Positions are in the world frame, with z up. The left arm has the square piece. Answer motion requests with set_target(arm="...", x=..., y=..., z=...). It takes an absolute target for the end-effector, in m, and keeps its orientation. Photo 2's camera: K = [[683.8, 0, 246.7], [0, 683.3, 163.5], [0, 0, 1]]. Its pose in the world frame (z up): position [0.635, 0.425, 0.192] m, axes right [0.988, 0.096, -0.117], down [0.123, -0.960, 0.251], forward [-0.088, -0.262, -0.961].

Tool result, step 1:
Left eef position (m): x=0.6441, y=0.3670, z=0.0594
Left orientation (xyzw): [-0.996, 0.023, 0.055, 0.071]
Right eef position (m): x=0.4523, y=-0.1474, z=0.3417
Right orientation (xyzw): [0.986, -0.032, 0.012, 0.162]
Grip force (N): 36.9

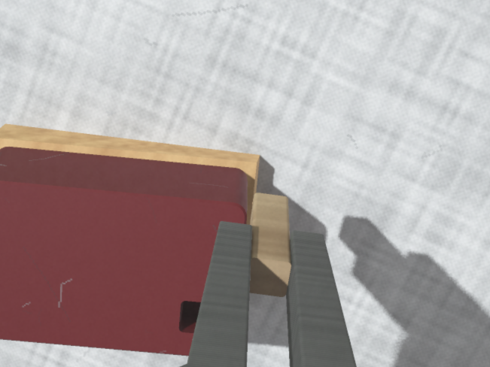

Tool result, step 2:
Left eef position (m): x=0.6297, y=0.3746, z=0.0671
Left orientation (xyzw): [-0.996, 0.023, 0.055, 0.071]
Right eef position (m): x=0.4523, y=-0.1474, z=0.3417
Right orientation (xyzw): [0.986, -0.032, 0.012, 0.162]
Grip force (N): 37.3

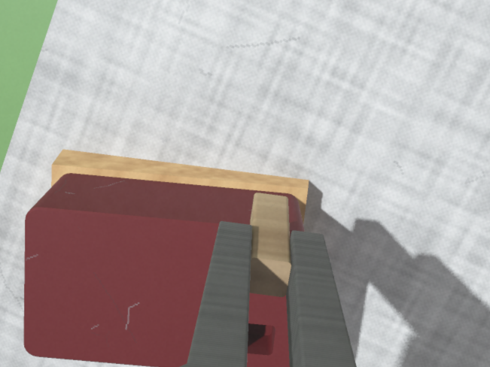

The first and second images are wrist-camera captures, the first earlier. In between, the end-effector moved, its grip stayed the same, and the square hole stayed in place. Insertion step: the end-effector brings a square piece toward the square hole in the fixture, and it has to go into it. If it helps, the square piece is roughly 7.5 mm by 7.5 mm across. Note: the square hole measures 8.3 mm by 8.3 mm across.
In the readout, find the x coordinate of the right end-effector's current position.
0.4523
